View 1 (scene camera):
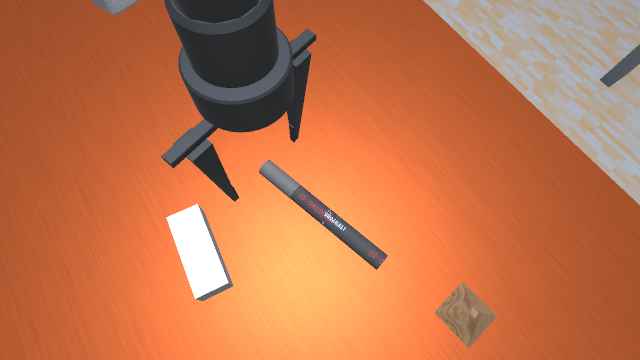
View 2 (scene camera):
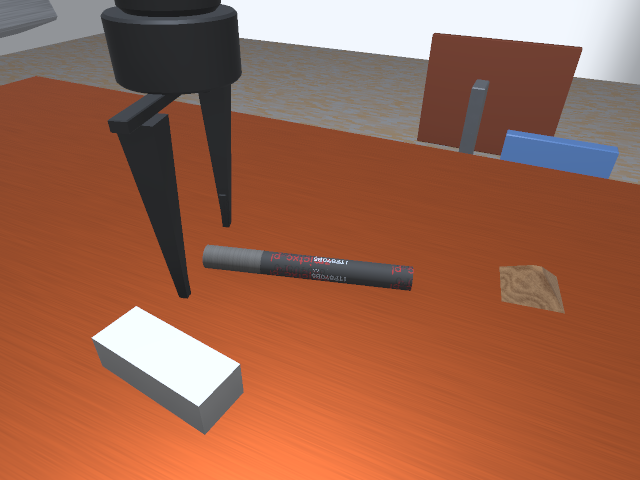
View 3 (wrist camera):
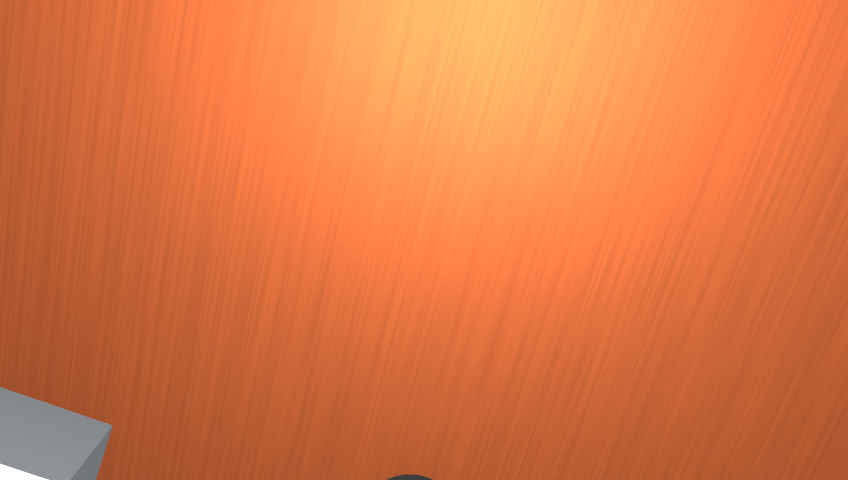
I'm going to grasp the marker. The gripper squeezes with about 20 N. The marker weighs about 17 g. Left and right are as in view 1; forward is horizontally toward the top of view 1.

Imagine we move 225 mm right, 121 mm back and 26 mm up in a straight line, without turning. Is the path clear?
Yes
